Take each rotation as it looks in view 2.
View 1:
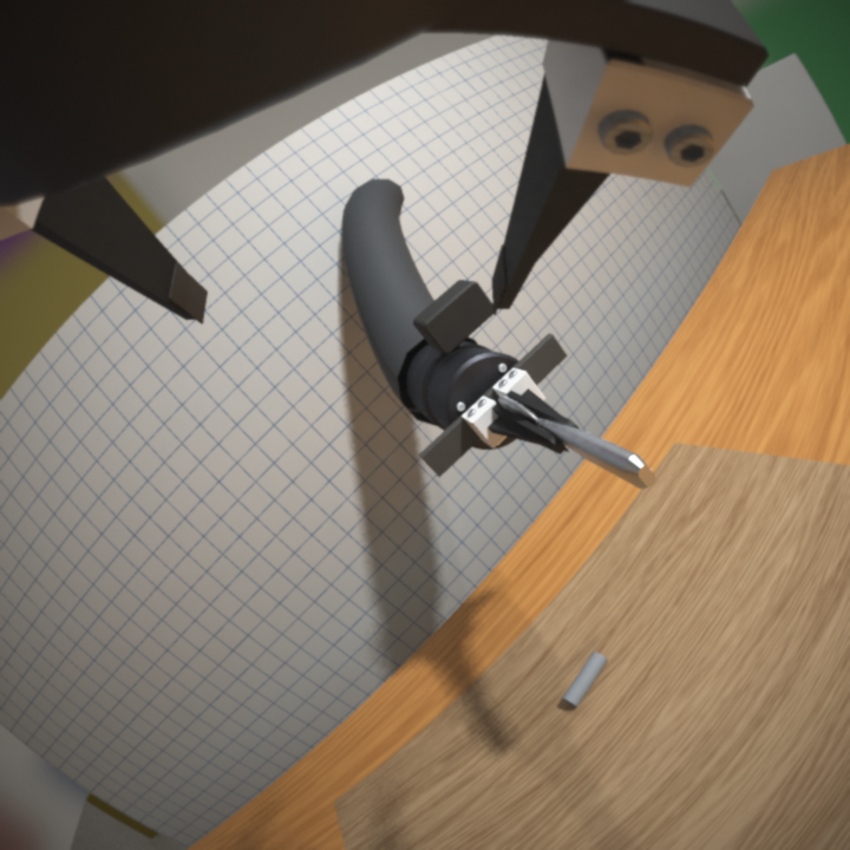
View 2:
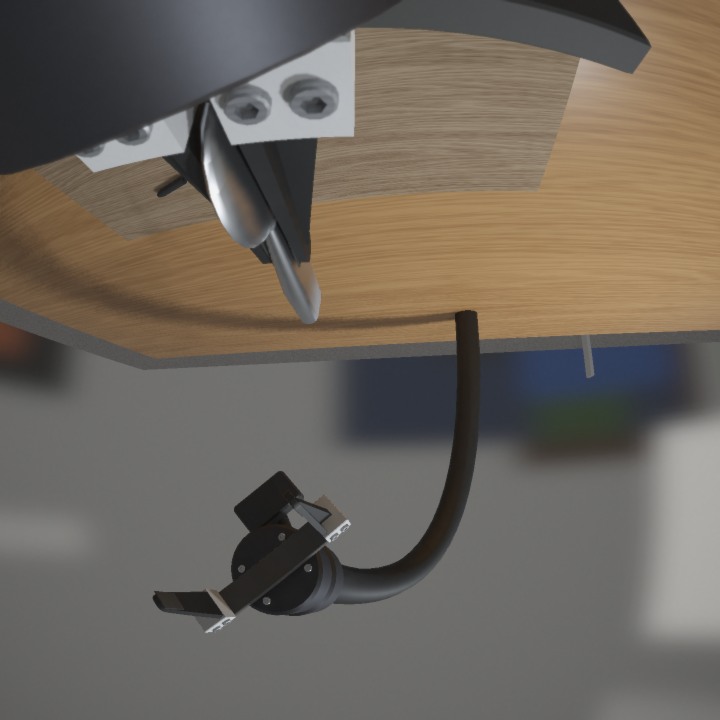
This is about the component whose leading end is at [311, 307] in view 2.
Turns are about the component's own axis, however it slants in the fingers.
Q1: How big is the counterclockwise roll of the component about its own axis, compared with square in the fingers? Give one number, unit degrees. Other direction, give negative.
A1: -7.5

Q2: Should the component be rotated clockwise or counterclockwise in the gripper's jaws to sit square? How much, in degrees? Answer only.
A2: 7.5° counterclockwise

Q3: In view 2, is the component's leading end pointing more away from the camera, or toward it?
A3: Away
